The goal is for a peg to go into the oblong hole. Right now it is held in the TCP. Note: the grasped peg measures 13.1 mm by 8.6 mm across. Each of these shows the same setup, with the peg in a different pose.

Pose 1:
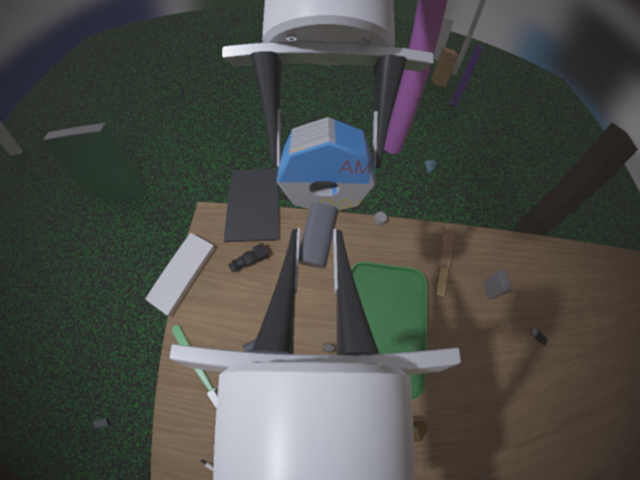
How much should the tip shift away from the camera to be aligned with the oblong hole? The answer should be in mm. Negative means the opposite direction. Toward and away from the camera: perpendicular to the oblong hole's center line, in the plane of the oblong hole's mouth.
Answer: -3.1
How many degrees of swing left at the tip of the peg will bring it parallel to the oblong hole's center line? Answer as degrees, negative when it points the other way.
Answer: 13
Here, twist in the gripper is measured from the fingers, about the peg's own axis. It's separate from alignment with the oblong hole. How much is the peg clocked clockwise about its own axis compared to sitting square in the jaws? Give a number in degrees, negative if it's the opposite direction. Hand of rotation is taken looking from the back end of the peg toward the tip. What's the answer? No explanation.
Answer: 0
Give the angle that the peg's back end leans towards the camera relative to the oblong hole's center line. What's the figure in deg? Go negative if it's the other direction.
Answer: -16
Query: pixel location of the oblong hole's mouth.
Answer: (324, 188)
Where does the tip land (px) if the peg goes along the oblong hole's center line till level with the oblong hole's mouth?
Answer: (324, 193)

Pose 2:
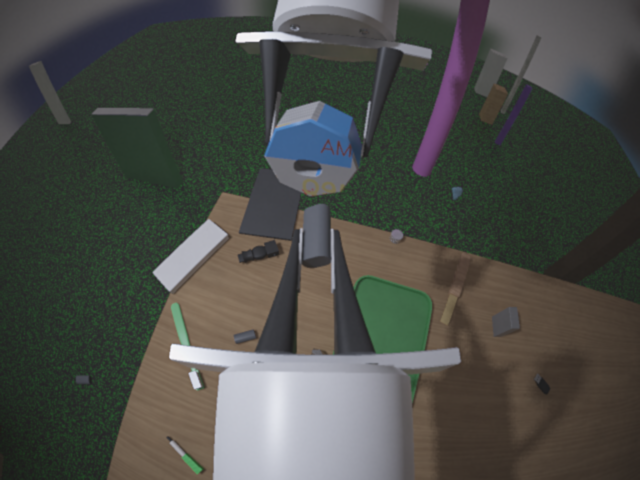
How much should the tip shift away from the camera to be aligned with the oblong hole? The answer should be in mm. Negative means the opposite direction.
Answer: -9.1
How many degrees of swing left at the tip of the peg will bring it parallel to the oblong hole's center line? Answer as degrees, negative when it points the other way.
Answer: -12
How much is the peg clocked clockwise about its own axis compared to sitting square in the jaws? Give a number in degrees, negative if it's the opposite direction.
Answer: -29
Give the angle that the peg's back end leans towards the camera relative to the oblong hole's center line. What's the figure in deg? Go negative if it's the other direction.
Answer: -1
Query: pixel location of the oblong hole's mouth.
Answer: (307, 168)
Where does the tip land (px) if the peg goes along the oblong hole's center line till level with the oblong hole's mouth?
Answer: (324, 187)

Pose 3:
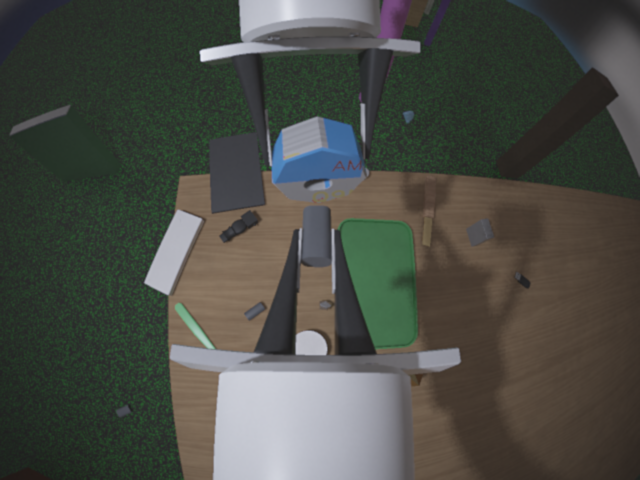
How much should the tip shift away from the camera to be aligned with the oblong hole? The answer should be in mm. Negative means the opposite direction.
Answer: 0.0
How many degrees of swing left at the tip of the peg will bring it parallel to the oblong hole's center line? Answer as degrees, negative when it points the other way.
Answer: 6
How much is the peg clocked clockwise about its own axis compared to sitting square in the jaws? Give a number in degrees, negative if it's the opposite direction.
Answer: 0
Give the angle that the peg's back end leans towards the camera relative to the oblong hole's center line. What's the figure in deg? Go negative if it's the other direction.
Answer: 12
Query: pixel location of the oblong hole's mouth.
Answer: (318, 184)
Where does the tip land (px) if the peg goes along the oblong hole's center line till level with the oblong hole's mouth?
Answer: (314, 185)

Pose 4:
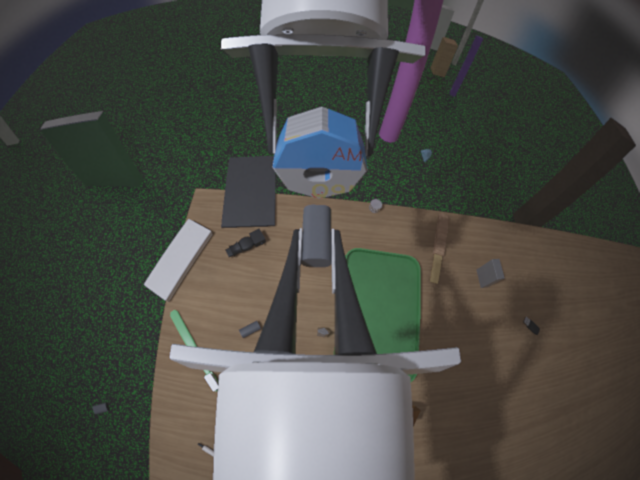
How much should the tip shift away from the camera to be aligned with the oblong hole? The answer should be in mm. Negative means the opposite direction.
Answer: -4.9
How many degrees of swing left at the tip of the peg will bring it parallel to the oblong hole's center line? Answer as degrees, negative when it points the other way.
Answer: 0
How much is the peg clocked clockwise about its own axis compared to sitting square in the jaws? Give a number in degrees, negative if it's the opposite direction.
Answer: 0
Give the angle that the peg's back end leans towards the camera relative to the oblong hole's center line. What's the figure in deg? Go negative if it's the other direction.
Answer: -1
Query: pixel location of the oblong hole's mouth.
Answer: (317, 174)
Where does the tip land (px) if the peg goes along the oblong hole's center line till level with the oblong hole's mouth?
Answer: (317, 181)

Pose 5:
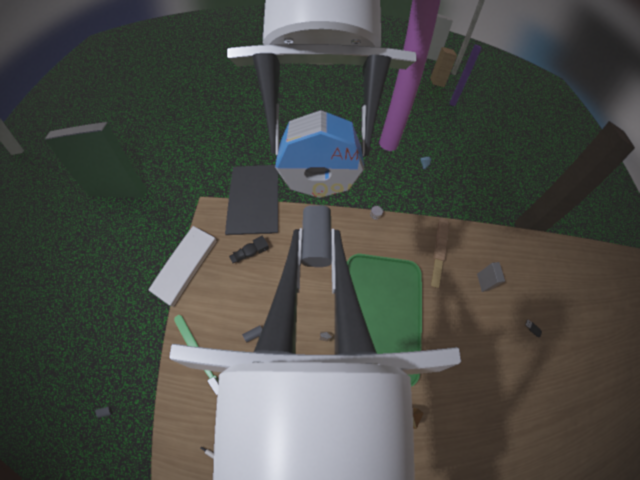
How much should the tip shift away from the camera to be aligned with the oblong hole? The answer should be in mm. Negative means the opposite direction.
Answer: 0.0
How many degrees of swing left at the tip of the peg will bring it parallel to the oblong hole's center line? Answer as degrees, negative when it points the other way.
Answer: 0
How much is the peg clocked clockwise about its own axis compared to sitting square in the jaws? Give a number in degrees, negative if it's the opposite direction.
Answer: 0
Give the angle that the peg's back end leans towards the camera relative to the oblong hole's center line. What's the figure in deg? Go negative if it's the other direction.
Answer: 0
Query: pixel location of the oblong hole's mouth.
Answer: (317, 173)
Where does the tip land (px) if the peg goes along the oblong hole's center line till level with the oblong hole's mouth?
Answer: (317, 173)

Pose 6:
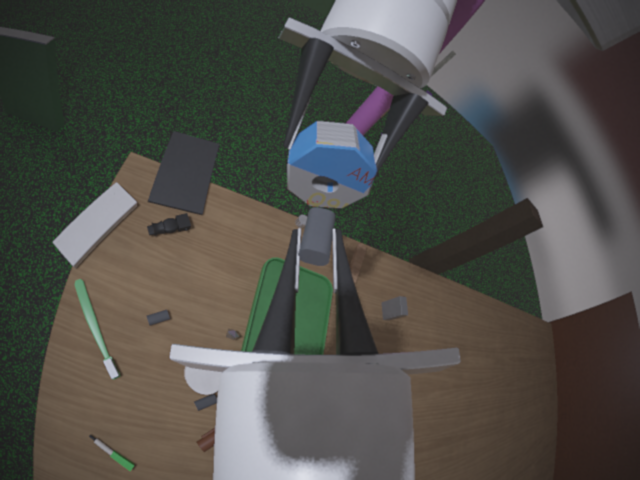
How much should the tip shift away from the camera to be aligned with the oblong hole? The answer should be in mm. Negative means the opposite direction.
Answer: -3.4
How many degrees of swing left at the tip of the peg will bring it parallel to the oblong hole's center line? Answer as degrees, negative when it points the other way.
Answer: 7
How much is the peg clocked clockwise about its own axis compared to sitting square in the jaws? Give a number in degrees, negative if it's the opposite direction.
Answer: 11
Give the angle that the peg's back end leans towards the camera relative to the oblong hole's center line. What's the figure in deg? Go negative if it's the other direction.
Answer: 12
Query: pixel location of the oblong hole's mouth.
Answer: (325, 184)
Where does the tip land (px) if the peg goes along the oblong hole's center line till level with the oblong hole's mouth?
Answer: (322, 188)

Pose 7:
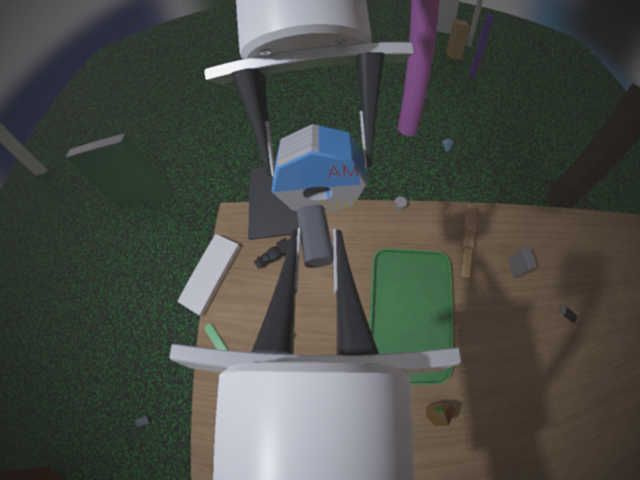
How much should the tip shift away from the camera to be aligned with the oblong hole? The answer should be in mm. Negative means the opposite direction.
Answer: -0.4
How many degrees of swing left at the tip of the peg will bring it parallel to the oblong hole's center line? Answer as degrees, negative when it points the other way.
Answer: -9
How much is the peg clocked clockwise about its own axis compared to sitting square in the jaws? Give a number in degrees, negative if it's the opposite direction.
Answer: -4
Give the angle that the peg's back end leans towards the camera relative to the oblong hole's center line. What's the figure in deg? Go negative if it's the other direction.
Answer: 1
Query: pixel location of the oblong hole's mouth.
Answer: (317, 193)
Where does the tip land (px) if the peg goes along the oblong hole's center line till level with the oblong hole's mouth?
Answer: (311, 193)

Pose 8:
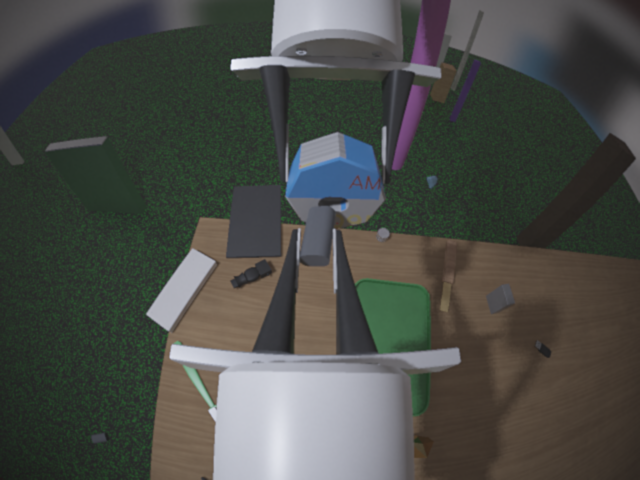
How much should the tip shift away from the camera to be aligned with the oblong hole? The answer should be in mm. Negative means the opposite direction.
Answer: -3.4
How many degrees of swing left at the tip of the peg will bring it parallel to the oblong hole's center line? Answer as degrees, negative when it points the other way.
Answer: 7
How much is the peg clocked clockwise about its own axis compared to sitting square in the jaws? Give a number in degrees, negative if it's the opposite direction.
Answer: -12
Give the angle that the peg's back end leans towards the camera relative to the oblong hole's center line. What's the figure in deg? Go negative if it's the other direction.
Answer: 0
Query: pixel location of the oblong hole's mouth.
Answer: (333, 204)
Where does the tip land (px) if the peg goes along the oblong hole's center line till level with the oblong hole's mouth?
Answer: (322, 209)
